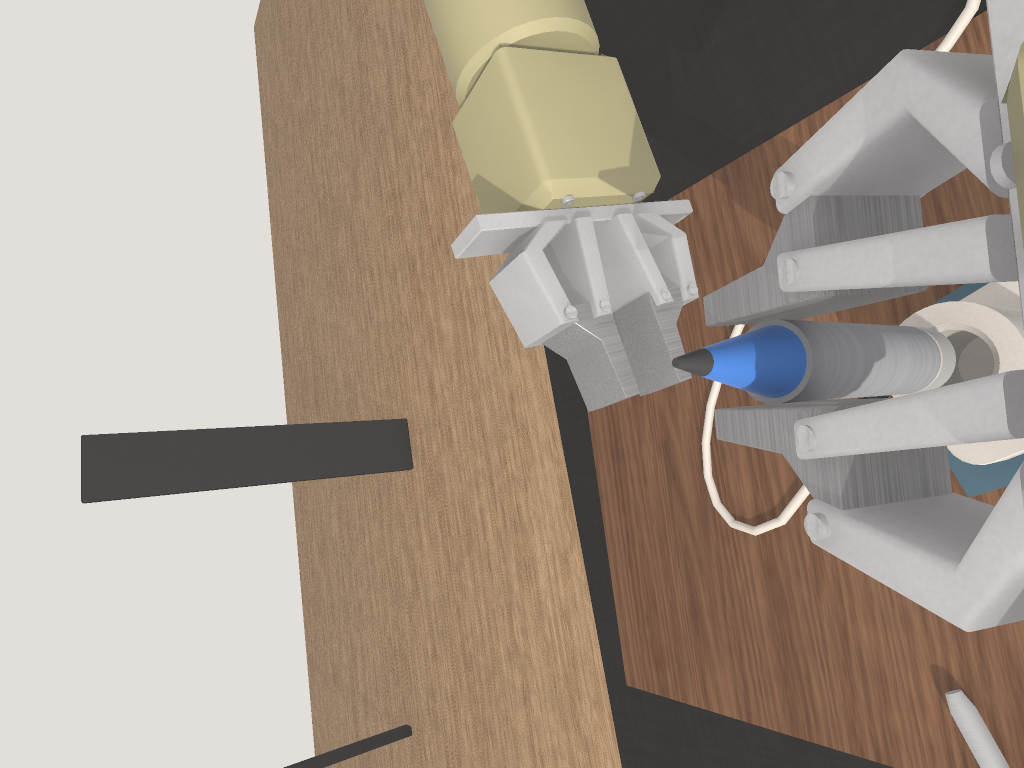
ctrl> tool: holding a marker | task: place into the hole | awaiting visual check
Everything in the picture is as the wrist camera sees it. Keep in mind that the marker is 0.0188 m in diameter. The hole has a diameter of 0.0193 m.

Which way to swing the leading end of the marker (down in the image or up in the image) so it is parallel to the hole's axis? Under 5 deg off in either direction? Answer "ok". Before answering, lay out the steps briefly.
Leading end at (919, 360)
50 mm back along its center line: (822, 361)
If it were straight, that would be at (823, 358)
The difference has a component of 2.3 px down in the image
At about 4.17 px/mm, that's 2.3 / 4.17 = 0.6 mm
Its tail end leans asin(0.6 / 50) = 1° that way, so its leading end points up in the image
So: ok
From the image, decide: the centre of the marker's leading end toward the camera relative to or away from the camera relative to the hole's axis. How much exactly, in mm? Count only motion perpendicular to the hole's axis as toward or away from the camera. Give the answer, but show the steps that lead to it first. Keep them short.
Leading end at (919, 360), hole at (949, 364)
Gap along the axis ≈ 1.4 mm
Pushed straight in, it lands at (921, 360)
Its miss has a component of 28.2 px away from the camera
Scale that way ≈ 4.03 px/mm
Offset = 28.2 / 4.03 = 7.0 mm
So: 7.0 mm away
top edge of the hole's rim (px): (950, 329)
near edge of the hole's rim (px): (991, 364)
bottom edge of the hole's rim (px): (948, 398)
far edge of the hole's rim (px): (911, 363)
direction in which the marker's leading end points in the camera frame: [0.83, -0.03, 0.55]
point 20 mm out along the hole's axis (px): (916, 364)
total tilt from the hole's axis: 1 deg
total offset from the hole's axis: 7.1 mm
